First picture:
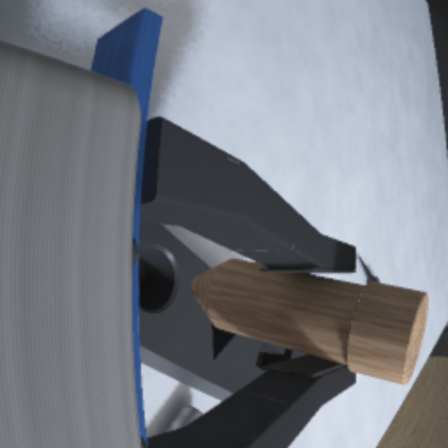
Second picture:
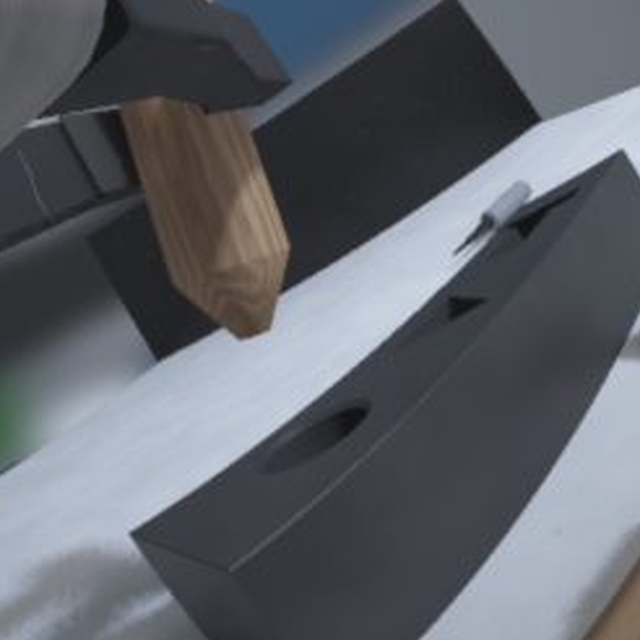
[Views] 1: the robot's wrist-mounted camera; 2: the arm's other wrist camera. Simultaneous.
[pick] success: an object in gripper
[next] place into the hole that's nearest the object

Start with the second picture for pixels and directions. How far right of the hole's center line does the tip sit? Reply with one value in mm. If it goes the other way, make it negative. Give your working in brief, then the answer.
Tip at [254, 334], hole at [312, 435]
Gap along the axis ≈ 28.6 mm
Pushed straight in, it lands at [319, 435]
Its miss has a component of 5.4 px right
Scale that way ≈ 4.39 px/mm
Offset = 5.4 / 4.39 = 1.2 mm
=> 1.2

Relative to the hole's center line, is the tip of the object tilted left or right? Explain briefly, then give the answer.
Tip at [254, 334]
50 mm back along its center line: [186, 130]
If it were straight, that would be at [143, 149]
The difference has a component of 47.0 px right
At about 4.25 px/mm, that's 47.0 / 4.25 = 11.1 mm
Its rear end leans asin(11.1 / 50) = 13° that way, so its tip points left
=> Left
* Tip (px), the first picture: [196, 285]
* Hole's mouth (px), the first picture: [154, 279]
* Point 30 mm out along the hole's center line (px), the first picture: [201, 278]
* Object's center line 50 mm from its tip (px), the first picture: [307, 313]
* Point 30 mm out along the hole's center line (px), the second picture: [246, 331]
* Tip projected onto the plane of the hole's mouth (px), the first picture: [152, 284]

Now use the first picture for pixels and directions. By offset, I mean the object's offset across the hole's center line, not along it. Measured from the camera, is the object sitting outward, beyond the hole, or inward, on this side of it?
Inward

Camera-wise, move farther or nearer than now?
Farther
